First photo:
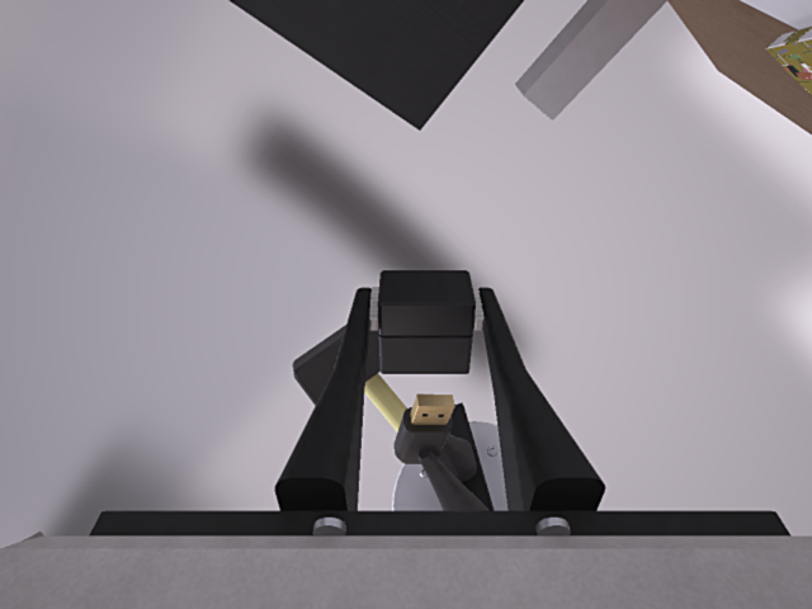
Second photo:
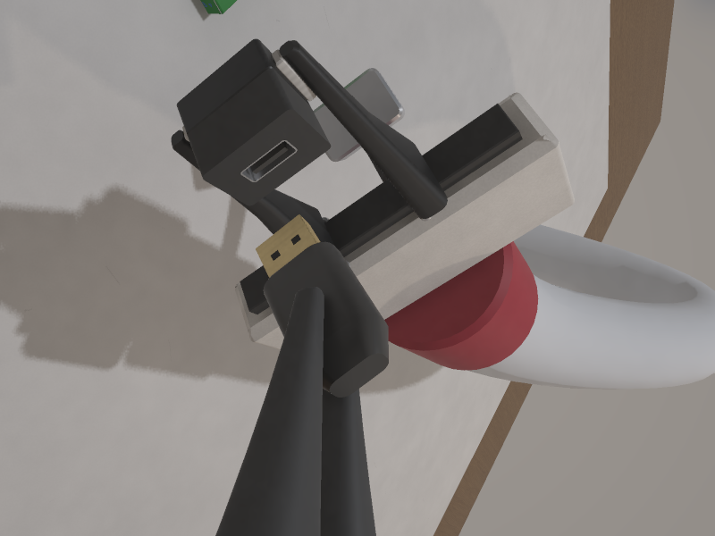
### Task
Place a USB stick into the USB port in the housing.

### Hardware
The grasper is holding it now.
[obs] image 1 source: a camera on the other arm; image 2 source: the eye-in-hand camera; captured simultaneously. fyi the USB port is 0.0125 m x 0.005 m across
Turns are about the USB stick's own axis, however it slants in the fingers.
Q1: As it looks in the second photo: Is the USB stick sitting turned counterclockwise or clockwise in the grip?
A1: counterclockwise
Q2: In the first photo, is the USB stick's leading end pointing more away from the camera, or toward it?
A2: toward
